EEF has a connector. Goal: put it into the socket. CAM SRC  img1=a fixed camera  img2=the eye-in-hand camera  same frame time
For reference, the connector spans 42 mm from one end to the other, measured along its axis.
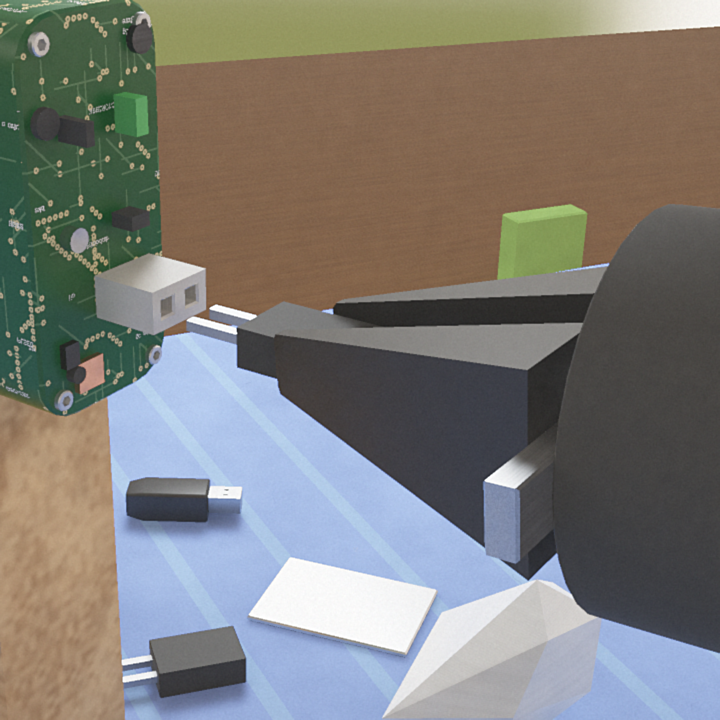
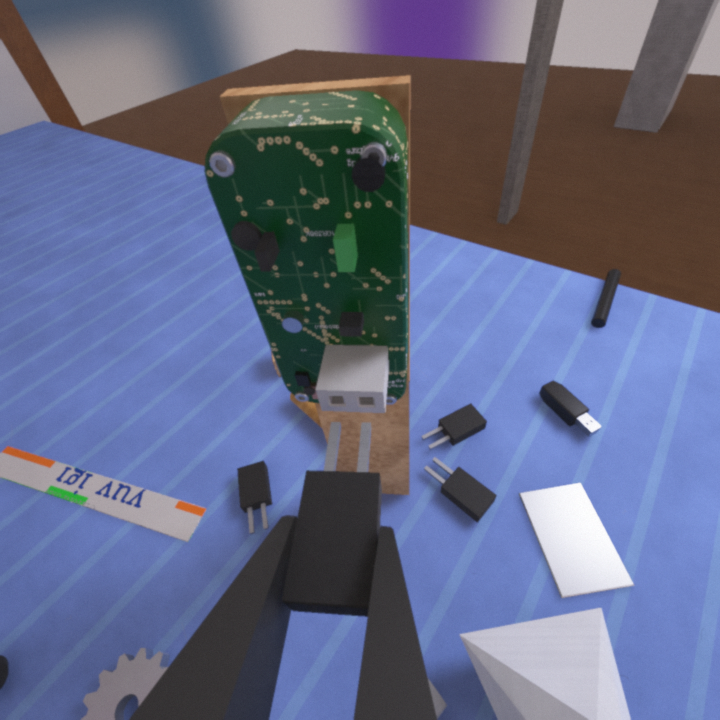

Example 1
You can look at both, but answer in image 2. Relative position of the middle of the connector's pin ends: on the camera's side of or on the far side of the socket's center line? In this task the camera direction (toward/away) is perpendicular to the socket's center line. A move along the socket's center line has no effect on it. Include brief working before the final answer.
Image 2: tip at (351, 424), socket at (351, 401)
Image 1: tip at (201, 317), socket at (180, 301)
Let g be the gap along the axis, d the offset away from image 2's camera, and s the offset to the right in image 2
s ≈ 0.9 mm
In image 2 it looks 5.9 mm out along the axis: 0.82 g + 0.57 d = 5.9
In image 1 it looks 2.1 mm across the axis (down is positive): 0.96 d - 0.29 s = 2.1
Solving: g = 5.5 mm, d = 2.5 mm
Final answer: far side

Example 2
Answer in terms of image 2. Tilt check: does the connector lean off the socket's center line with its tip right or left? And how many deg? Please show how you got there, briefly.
Tip at (351, 424)
30 mm back along its center line: (337, 546)
If it were straight, that would be at (333, 546)
The difference has a component of 3.5 px right
At about 4.73 px/mm, that's 3.5 / 4.73 = 0.7 mm
Its rear end leans asin(0.7 / 30) = 1° that way, so its tip points left
Final answer: left, 1°
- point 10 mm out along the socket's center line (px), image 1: (216, 312)
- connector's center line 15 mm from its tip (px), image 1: (259, 333)
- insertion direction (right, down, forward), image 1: [-0.84, -0.25, 0.47]
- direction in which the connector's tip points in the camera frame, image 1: [-0.86, -0.23, 0.46]
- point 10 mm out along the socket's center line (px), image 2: (346, 434)
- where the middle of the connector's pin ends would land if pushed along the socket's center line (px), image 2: (353, 407)
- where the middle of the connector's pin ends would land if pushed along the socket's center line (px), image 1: (181, 312)
